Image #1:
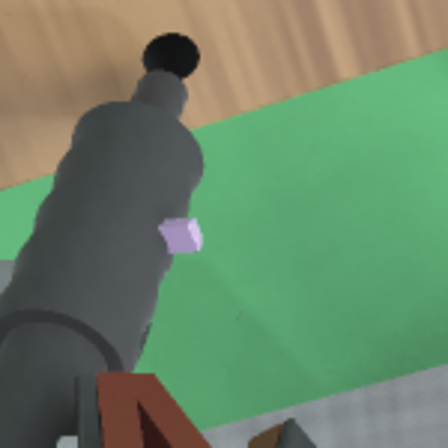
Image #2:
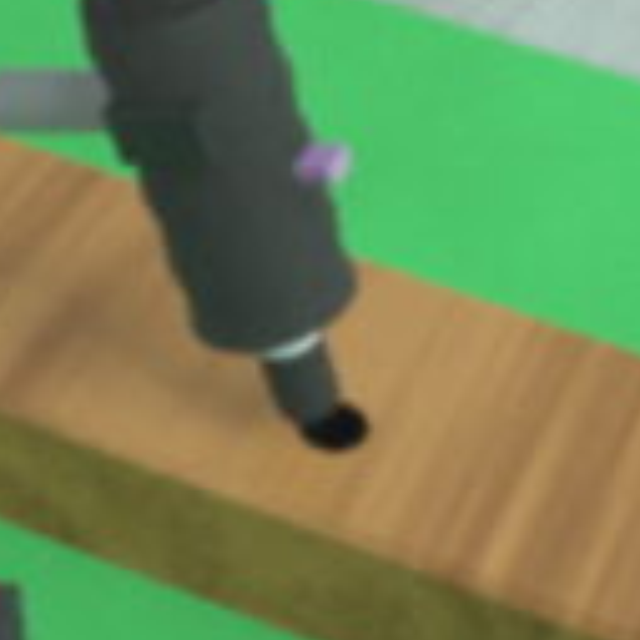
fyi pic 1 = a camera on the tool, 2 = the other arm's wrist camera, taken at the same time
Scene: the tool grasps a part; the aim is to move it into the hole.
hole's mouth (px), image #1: (171, 58)
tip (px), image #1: (162, 90)
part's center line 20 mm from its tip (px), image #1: (100, 247)
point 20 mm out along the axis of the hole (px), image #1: (193, 189)
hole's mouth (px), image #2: (333, 425)
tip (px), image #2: (309, 401)
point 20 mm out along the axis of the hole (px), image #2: (355, 198)
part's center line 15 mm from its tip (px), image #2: (246, 218)
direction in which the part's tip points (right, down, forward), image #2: [0.25, 0.79, 0.56]
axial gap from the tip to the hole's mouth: 3 mm
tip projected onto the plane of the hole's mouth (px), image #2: (307, 430)
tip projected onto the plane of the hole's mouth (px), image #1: (160, 73)
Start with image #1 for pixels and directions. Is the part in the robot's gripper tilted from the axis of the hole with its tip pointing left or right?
right
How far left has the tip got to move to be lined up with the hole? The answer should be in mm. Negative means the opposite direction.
-1
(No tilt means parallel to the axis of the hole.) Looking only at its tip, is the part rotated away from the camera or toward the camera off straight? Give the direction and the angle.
Toward the camera, 5°
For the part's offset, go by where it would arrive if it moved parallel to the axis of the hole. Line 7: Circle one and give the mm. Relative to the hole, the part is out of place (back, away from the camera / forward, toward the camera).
Back, away from the camera, 1 mm
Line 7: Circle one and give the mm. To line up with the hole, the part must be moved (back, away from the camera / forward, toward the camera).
Forward, toward the camera, 1 mm
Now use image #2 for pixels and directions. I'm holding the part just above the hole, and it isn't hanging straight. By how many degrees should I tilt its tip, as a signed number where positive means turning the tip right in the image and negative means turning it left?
-19°
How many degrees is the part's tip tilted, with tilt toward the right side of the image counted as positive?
19°
